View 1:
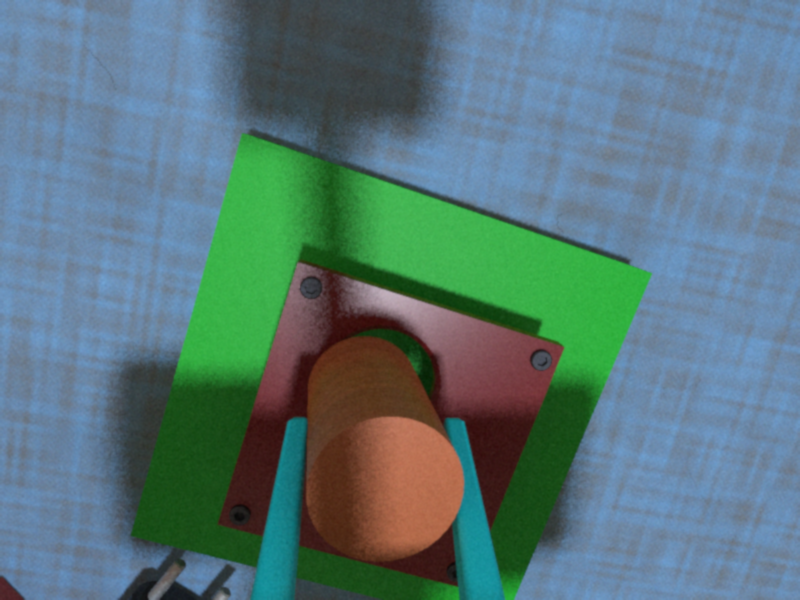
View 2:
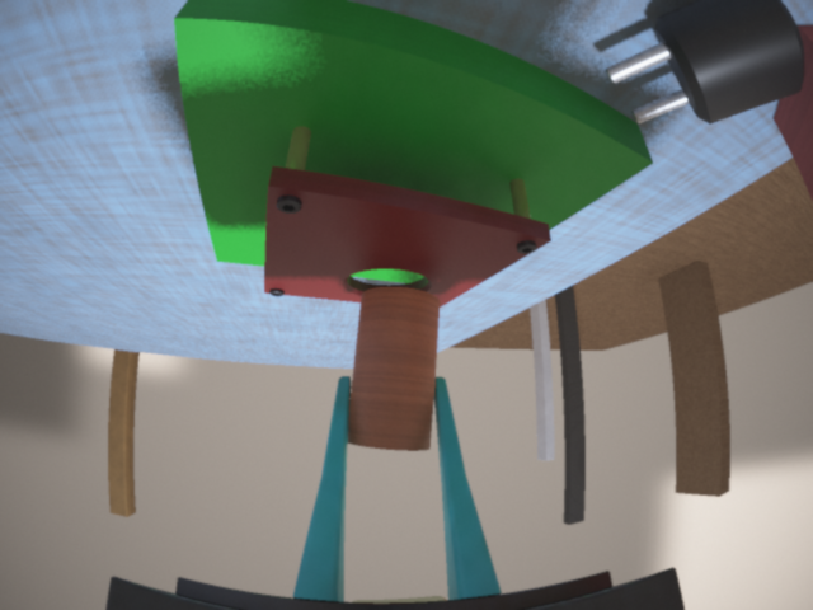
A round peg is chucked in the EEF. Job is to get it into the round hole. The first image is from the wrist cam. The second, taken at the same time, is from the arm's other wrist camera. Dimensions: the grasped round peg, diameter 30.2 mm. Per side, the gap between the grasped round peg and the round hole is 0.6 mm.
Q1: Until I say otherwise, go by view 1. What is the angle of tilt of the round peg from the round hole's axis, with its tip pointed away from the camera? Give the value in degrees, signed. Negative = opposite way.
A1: -0.2

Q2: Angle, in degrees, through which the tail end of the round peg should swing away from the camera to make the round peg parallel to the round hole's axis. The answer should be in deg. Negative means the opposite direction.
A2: -0.2

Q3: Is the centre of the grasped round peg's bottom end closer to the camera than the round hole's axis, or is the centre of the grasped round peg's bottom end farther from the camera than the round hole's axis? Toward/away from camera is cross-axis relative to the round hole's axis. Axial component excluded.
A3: closer

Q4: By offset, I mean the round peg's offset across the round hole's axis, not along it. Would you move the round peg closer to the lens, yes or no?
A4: No

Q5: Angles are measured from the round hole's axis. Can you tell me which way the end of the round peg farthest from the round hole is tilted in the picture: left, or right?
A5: Right

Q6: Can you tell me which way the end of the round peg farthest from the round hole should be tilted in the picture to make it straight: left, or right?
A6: Left
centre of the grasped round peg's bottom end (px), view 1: [362, 388]
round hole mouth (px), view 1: [381, 383]
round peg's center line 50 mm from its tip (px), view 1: [383, 478]
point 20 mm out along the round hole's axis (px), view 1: [383, 410]
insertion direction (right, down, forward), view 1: [-0.06, -0.22, 0.97]
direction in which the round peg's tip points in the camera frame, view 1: [-0.14, -0.21, 0.97]
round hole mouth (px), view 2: [387, 285]
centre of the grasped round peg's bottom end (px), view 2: [400, 300]
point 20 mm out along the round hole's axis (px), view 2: [386, 336]
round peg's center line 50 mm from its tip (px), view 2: [389, 432]
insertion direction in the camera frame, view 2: [0.00, -0.96, 0.28]
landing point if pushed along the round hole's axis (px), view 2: [400, 286]
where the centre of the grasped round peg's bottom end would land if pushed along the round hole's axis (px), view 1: [362, 381]
